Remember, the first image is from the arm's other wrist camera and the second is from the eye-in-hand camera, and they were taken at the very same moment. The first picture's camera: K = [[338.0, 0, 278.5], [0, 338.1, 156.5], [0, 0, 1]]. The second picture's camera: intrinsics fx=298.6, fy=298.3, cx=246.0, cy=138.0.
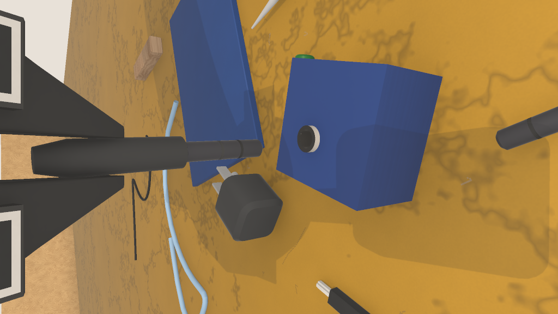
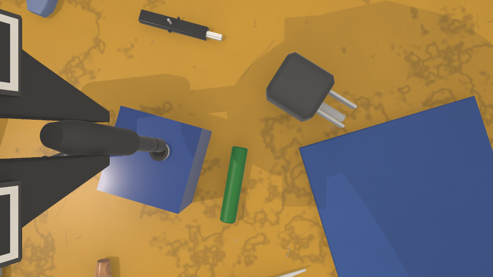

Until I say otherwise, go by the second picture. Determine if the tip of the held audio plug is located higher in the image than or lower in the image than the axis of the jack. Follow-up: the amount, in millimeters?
Higher, 3 mm
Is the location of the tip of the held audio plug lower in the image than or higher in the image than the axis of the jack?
Higher
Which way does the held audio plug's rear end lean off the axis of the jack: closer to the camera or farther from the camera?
Farther
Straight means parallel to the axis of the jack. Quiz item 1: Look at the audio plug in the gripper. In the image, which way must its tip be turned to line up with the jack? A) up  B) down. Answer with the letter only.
A
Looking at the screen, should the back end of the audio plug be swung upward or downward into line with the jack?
downward
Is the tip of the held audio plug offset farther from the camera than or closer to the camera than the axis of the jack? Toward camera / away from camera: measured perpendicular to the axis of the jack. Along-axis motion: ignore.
Closer
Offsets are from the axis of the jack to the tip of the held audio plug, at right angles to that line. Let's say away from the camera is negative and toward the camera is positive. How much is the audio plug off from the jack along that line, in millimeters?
+7 mm
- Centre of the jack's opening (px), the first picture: (305, 138)
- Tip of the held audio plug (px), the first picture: (258, 148)
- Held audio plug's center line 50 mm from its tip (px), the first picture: (109, 156)
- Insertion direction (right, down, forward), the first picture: [0.80, -0.03, 0.60]
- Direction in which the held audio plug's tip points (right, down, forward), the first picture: [0.75, -0.06, 0.65]
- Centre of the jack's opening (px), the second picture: (158, 151)
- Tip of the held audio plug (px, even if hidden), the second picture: (160, 145)
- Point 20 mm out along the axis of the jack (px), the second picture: (143, 152)
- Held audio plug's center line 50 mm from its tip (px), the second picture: (93, 139)
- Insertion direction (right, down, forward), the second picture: [0.05, 0.03, 1.00]
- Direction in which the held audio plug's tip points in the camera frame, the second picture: [0.12, 0.06, 0.99]
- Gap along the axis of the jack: 17 mm
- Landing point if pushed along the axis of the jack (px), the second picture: (171, 145)
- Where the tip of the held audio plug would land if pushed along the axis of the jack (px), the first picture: (294, 147)
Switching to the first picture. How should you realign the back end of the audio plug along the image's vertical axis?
Tilt it up
